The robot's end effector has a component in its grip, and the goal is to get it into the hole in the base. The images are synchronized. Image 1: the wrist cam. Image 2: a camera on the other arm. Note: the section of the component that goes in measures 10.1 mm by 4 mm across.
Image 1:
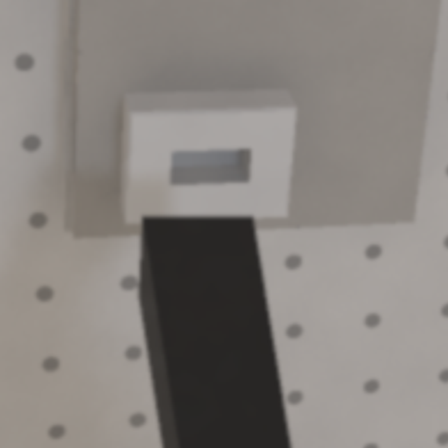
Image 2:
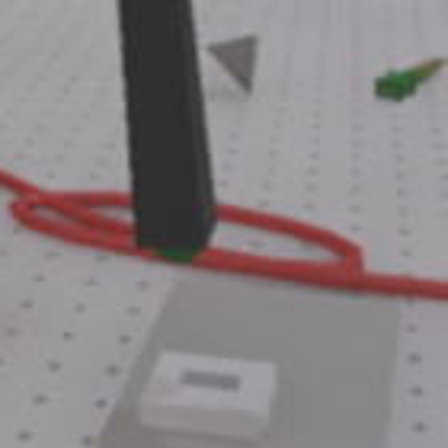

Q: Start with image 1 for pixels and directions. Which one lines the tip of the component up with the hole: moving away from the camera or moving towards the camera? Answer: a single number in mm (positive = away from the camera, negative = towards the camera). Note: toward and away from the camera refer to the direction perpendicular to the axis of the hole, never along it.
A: 6
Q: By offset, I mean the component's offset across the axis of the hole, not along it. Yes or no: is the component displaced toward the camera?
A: Yes
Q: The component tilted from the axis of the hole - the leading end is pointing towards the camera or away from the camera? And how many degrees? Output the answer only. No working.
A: 1° towards
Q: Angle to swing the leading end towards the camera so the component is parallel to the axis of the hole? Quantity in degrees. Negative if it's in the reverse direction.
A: -1
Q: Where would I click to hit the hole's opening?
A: (210, 167)
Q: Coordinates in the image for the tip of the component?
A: (191, 231)
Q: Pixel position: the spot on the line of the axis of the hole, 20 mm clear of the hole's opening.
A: (238, 244)
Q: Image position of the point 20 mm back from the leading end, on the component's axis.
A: (208, 335)
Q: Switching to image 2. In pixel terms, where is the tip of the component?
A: (179, 260)
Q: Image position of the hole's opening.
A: (210, 380)
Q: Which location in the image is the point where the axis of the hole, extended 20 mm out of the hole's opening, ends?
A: (211, 289)
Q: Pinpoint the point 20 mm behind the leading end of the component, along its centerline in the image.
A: (170, 160)
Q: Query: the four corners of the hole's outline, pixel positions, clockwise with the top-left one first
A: (184, 369), (242, 376), (237, 391), (178, 384)
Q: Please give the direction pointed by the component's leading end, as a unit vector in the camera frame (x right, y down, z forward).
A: [0.08, 0.82, 0.57]
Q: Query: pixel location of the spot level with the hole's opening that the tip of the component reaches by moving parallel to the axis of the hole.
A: (180, 365)
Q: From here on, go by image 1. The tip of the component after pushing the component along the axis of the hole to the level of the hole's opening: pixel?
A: (164, 142)
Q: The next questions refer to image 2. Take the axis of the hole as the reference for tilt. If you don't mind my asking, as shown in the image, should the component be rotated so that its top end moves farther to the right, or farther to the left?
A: Its top end should move 4° farther to the right.
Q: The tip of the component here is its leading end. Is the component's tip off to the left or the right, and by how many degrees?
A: The right, 4°
